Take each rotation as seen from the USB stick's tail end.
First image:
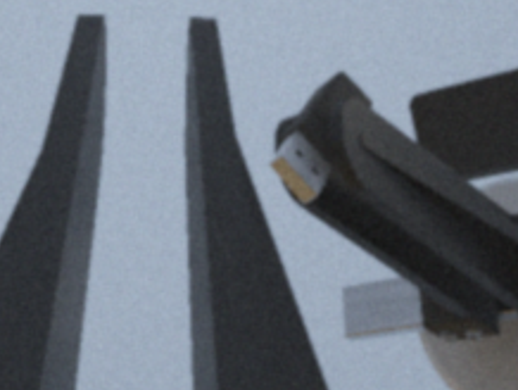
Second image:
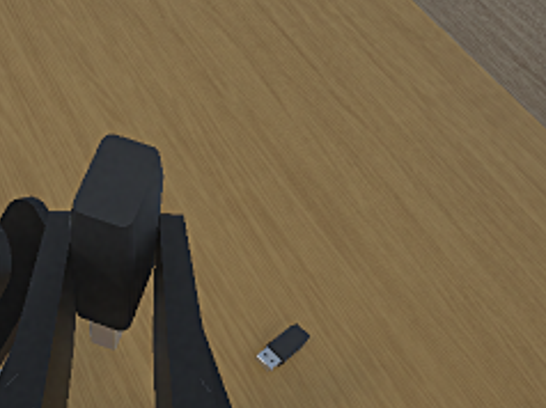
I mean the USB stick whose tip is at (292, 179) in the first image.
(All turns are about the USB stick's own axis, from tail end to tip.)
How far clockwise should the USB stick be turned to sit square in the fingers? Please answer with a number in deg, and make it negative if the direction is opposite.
-19
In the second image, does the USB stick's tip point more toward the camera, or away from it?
away
